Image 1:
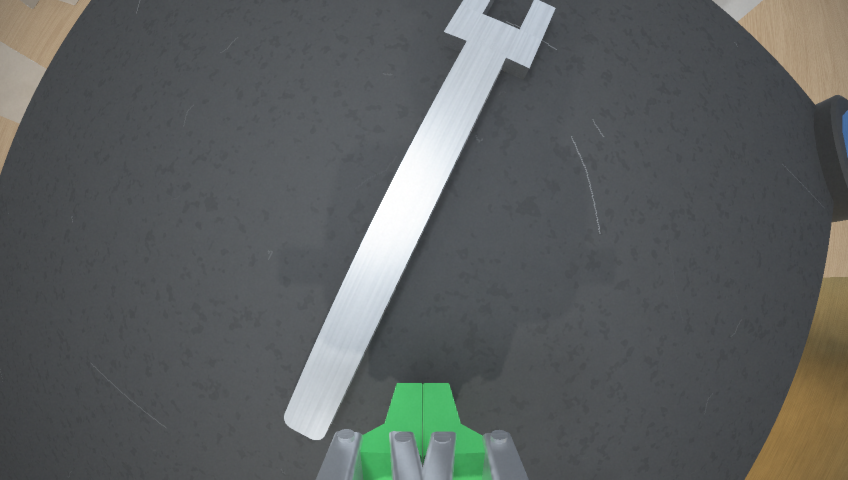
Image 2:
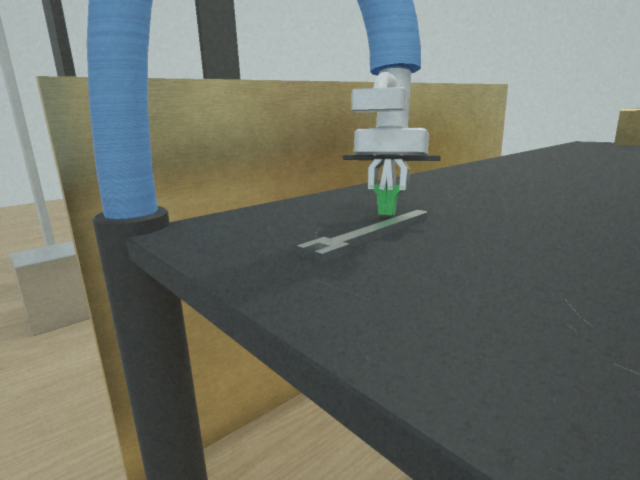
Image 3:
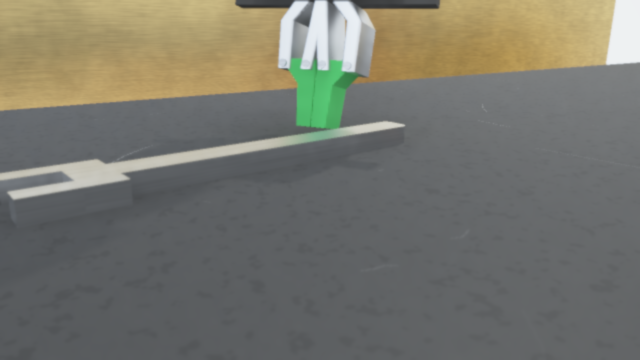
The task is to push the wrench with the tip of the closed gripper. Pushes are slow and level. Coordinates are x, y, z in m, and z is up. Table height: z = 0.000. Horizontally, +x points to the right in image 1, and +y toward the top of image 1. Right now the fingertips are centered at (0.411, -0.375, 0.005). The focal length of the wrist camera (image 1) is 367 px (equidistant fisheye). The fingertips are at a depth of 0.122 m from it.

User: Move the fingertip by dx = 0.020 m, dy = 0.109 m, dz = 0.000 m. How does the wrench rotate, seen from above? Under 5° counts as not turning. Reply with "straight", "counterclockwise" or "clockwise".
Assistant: straight

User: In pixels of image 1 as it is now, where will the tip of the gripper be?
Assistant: (477, 110)

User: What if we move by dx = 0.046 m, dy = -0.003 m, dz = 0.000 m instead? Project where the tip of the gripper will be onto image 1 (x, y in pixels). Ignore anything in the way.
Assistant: (545, 409)
